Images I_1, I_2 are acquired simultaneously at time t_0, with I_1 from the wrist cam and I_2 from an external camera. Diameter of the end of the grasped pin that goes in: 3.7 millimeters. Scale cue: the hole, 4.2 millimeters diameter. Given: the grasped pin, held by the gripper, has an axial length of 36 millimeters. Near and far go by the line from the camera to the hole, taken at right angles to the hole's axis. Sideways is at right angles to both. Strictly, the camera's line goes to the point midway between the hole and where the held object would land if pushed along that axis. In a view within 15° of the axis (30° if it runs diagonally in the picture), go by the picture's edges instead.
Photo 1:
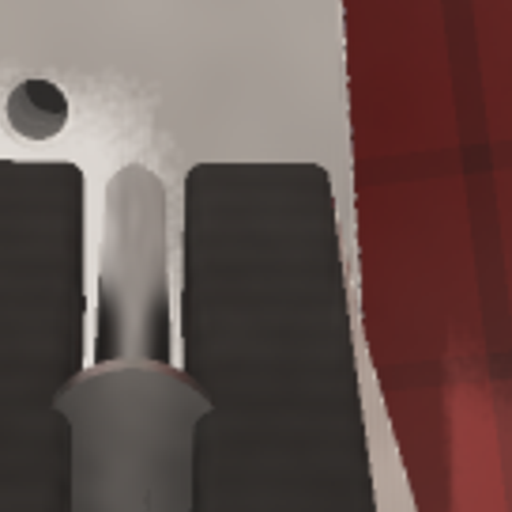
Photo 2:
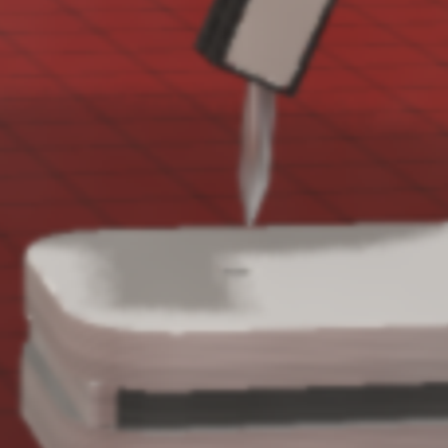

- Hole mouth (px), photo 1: (35, 111)
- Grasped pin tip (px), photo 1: (134, 164)
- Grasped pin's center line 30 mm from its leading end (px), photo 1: (132, 386)
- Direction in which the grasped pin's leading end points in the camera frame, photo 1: [0.01, -0.29, 0.96]
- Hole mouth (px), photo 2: (237, 268)
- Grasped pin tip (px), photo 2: (249, 224)
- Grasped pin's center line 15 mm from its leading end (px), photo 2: (259, 102)
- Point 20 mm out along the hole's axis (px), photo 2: (244, 106)
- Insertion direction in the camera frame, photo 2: [-0.06, 0.99, 0.13]
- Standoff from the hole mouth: 4 mm
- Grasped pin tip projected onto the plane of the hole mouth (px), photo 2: (248, 254)
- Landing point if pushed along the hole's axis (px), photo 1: (141, 147)
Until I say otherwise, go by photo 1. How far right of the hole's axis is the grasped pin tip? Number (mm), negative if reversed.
7
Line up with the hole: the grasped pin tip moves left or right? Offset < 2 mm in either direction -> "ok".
Left
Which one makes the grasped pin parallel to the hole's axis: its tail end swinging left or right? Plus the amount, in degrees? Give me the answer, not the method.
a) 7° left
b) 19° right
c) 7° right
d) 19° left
a
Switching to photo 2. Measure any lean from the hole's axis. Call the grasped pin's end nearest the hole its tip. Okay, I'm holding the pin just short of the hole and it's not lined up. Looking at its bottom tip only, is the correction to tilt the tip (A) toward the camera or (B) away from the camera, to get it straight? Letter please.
B
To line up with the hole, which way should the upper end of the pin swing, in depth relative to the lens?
Toward the lens
